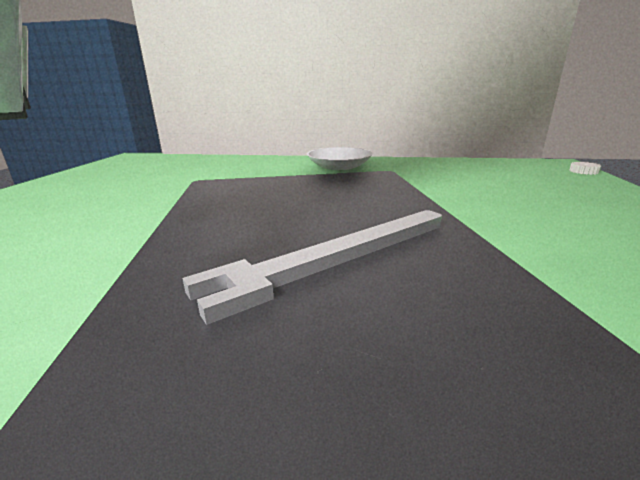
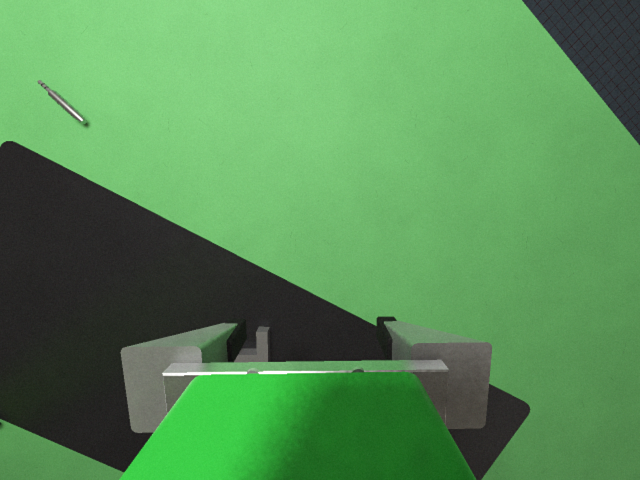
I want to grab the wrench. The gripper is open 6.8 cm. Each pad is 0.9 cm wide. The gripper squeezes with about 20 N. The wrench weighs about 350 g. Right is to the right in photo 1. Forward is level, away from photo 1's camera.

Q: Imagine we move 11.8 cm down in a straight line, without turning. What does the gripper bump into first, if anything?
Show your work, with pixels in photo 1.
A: Path of the gripper's tip: [15, 113] to [84, 305]
Height above the table: 10.6 cm to -1.2 cm
After 10.6 cm, a finger hits the table at [66, 270].
Answer: The table
